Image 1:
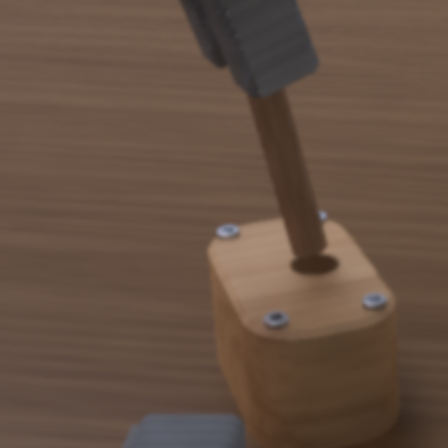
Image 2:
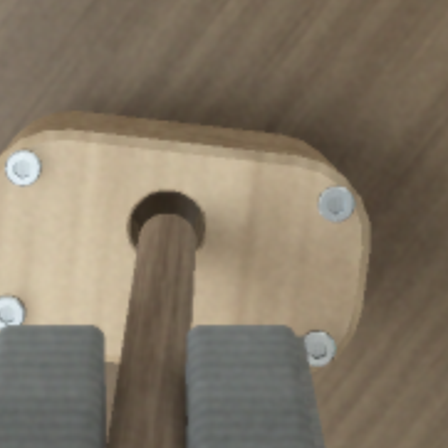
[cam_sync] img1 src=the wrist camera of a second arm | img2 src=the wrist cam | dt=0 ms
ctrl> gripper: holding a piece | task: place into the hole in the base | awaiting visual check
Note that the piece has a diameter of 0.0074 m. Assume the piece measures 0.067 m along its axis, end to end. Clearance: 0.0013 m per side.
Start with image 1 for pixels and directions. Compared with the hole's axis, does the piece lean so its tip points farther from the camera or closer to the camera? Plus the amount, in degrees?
farther, 1 deg

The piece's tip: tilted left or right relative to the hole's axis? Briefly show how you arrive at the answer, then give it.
Tip at (310, 248)
30 mm back along its center line: (272, 114)
If it were straight, that would be at (302, 109)
The difference has a component of 30.4 px left
At about 5.2 px/mm, that's 30.4 / 5.2 = 5.8 mm
Its tail end leans asin(5.8 / 30) = 11° that way, so its tip points right
So: right

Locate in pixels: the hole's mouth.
(315, 263)

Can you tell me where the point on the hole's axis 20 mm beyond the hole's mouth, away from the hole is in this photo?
(310, 173)

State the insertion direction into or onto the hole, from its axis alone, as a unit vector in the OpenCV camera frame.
[0.00, 0.91, 0.41]

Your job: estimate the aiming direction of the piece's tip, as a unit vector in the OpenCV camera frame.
[0.19, 0.88, 0.45]

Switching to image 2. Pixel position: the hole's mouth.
(167, 228)

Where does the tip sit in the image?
(167, 240)

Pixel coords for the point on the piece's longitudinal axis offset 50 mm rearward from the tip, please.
(147, 436)

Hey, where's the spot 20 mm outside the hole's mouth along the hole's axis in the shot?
(169, 258)

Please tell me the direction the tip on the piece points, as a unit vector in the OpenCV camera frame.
[0.05, -0.28, 0.96]

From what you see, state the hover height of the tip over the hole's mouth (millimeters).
3.7 mm

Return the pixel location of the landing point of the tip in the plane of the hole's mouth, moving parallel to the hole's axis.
(167, 235)

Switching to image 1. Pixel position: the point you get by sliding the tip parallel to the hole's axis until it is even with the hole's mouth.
(310, 264)

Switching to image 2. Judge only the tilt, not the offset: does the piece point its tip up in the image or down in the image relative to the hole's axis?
up

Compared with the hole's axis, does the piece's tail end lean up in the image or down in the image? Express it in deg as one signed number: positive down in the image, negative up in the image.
11
